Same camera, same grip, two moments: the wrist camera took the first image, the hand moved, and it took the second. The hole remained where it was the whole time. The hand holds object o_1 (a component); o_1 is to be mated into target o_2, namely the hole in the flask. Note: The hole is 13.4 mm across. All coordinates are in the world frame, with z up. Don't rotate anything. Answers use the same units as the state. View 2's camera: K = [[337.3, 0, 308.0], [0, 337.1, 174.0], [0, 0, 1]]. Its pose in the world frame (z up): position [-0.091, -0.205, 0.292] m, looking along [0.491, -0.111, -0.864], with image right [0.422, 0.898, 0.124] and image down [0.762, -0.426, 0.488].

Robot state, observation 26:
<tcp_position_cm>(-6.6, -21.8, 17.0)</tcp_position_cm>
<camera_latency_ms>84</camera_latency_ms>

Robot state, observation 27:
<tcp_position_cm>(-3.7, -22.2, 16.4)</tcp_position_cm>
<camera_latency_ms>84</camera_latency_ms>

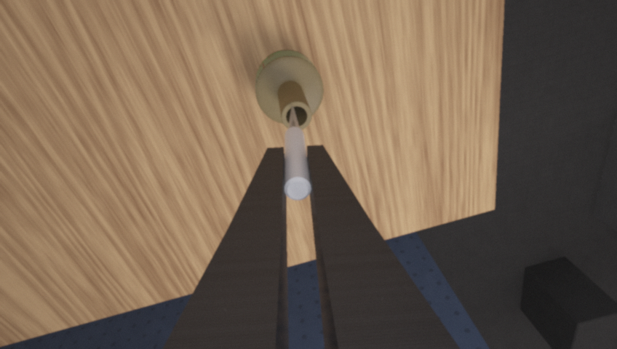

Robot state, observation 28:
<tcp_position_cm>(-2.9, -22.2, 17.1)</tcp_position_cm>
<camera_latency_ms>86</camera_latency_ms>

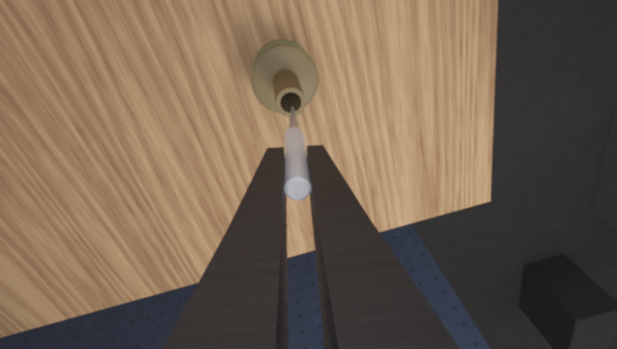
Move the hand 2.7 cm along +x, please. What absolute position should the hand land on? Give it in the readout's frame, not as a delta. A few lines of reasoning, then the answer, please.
Now at (-2.9, -22.2, 17.1)
Move by (2.7, 0.0, 0.0)
x: -2.9 + 2.7 = -0.2
y: -22.2 + 0.0 = -22.2
z: 17.1 + 0.0 = 17.1
Answer: (-0.2, -22.2, 17.1)
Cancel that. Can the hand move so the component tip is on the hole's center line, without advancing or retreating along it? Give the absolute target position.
(-3.0, -22.2, 17.1)
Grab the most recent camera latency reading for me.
86 ms
